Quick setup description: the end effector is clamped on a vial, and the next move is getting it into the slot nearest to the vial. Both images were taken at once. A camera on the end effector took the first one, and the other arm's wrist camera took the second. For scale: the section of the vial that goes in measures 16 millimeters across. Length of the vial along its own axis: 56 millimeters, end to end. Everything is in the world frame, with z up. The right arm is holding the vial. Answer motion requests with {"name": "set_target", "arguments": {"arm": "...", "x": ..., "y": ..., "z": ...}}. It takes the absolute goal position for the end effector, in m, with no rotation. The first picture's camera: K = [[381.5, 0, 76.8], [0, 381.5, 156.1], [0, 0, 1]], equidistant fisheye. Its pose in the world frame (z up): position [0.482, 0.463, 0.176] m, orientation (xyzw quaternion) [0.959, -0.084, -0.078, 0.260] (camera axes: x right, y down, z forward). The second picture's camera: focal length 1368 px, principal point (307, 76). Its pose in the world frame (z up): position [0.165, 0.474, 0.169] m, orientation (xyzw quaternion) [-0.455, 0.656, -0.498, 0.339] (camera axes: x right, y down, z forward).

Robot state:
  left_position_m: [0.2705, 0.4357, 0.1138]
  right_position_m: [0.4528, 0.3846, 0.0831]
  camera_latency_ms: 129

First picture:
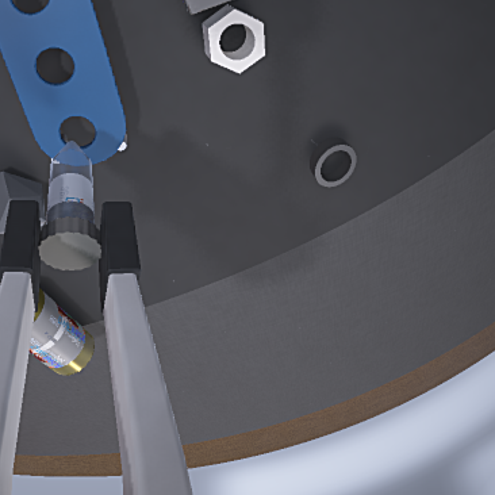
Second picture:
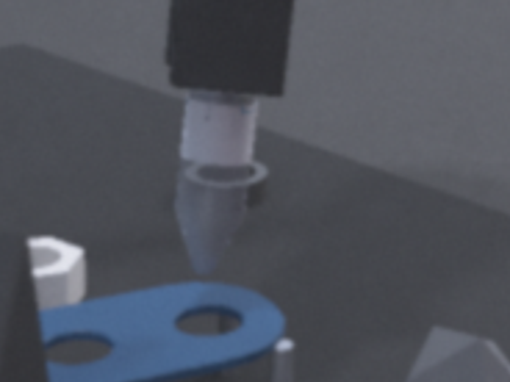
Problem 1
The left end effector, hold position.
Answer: {"name": "set_target", "arguments": {"arm": "left", "x": 0.2705, "y": 0.4357, "z": 0.1138}}
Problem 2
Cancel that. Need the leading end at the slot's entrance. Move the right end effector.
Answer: {"name": "set_target", "arguments": {"arm": "right", "x": 0.4535, "y": 0.3833, "z": 0.0702}}
